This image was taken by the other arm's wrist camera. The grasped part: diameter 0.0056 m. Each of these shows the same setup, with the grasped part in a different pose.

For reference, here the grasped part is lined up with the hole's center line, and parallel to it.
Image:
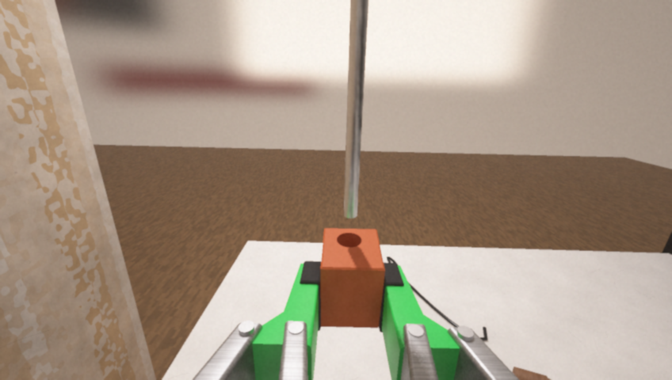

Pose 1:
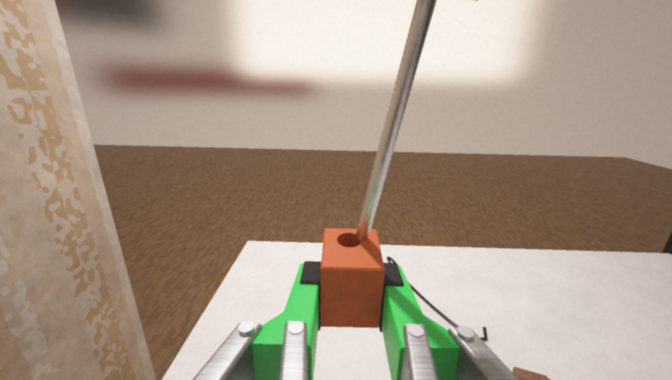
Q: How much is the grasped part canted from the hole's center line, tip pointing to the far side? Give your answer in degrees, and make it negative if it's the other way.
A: +4

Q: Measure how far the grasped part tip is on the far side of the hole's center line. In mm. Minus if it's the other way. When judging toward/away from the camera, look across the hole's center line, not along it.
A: +2.0

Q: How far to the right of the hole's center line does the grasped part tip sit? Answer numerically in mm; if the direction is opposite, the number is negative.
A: +5.3
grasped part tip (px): [361, 236]
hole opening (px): [349, 239]

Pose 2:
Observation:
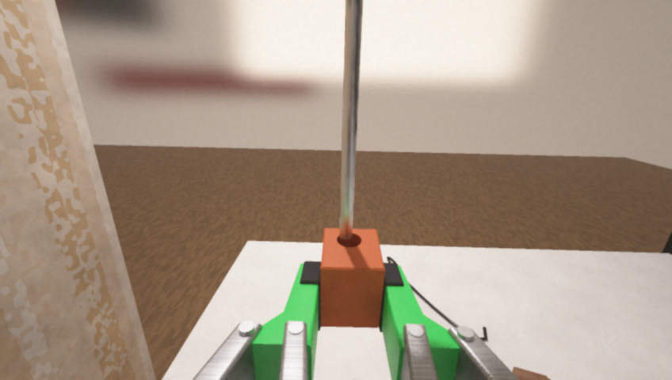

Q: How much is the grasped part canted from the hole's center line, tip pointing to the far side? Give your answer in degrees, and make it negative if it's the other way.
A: 0

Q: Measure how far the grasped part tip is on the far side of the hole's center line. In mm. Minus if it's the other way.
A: +2.5

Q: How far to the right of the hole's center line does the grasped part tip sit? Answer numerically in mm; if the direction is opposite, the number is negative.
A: -1.6
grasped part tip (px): [345, 235]
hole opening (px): [349, 239]

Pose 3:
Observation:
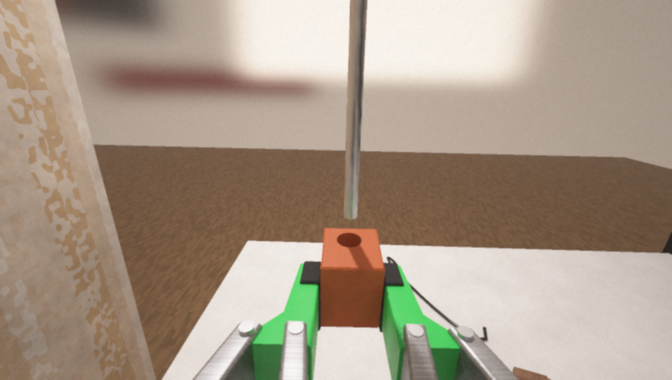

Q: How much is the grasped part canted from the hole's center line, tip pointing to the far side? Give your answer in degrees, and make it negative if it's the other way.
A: -1

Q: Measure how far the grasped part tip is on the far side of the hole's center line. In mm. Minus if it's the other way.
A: +1.7

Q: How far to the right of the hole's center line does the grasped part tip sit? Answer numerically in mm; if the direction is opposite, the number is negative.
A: 0.0
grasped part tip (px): [350, 216]
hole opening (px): [349, 239]

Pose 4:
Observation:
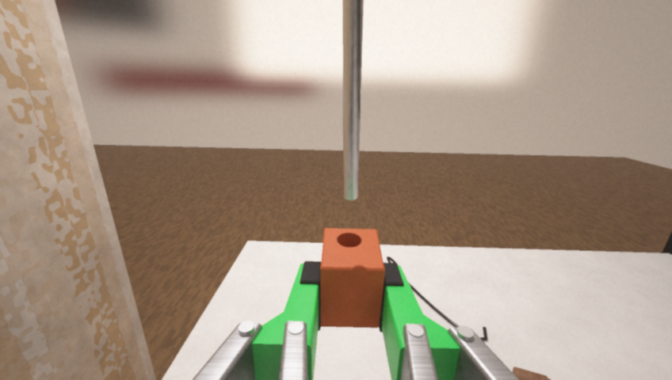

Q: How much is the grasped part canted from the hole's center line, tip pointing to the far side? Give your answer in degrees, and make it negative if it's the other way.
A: +8

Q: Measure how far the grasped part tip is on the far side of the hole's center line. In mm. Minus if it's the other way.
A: -5.2

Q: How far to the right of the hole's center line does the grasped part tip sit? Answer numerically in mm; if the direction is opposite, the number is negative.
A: -0.2
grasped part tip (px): [350, 195]
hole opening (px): [349, 239]

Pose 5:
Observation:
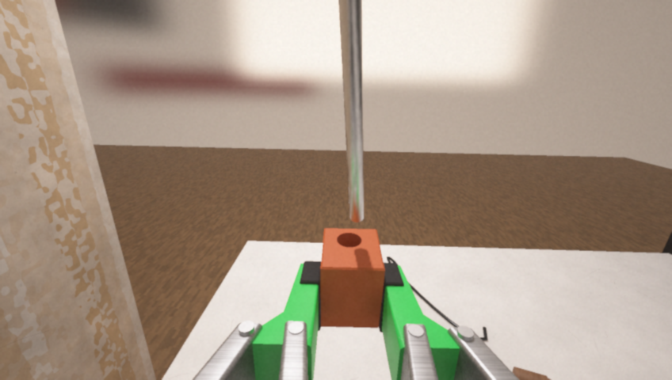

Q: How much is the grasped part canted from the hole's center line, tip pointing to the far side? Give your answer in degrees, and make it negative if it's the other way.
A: +17

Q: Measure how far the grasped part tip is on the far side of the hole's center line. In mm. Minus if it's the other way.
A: -1.0

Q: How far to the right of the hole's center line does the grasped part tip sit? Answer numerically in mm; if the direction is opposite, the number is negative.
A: +2.8
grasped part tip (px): [356, 217]
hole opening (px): [349, 239]

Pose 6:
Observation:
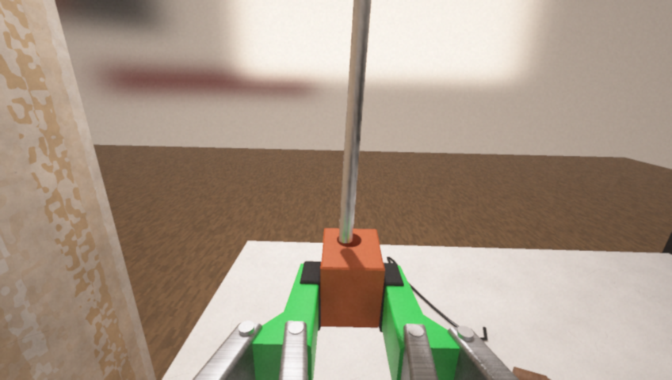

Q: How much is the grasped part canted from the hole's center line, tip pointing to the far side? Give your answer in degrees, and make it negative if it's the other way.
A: -5

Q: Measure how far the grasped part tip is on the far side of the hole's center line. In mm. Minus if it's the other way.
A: -6.2

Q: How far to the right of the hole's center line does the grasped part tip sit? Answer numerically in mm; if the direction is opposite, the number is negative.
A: -1.6
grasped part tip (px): [345, 239]
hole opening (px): [349, 239]

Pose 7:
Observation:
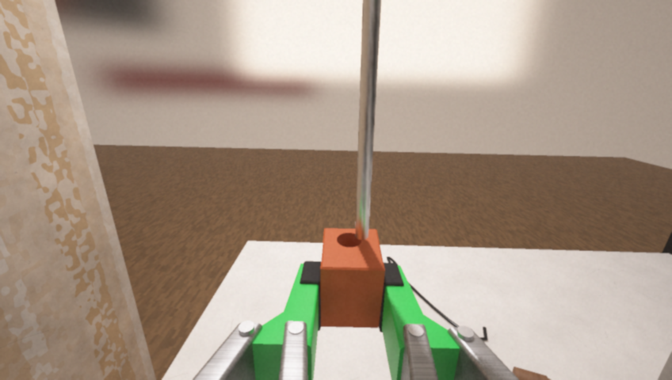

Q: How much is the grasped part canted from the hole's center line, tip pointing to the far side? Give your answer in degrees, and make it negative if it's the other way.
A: +1

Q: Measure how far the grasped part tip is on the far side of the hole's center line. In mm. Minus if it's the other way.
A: -0.2

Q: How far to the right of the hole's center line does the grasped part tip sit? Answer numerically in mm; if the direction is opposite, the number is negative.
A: +5.3
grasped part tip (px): [361, 235]
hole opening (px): [349, 239]
